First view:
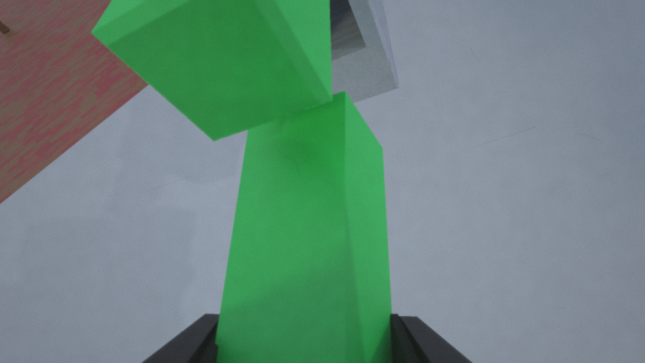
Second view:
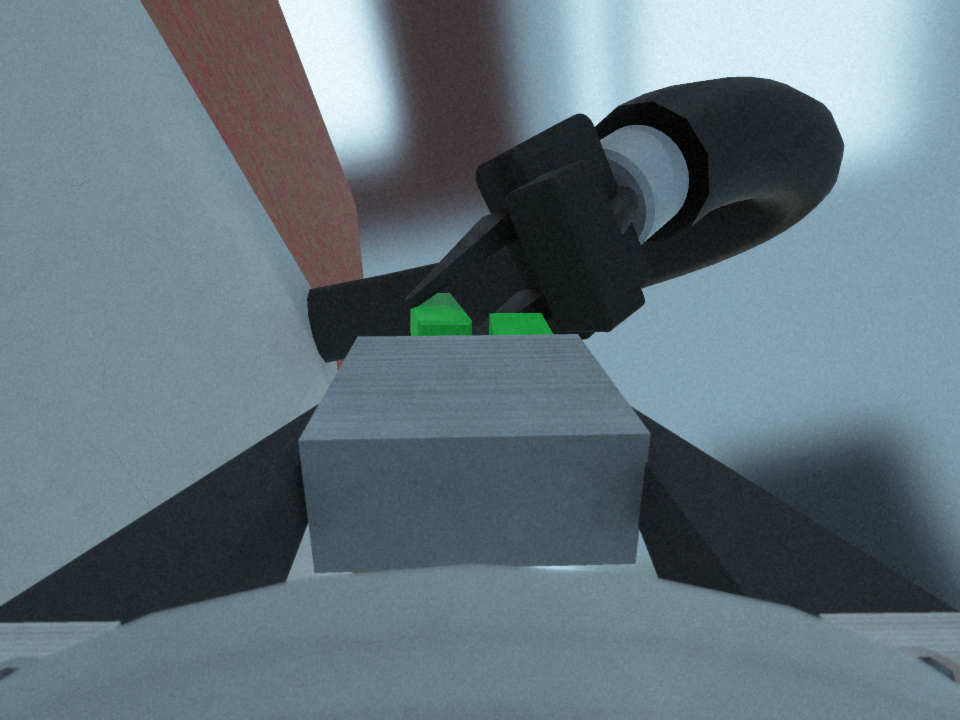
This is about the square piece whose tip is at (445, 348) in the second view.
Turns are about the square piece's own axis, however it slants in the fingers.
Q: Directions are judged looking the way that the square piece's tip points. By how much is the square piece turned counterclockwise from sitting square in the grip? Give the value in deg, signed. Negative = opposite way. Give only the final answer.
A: 28.9
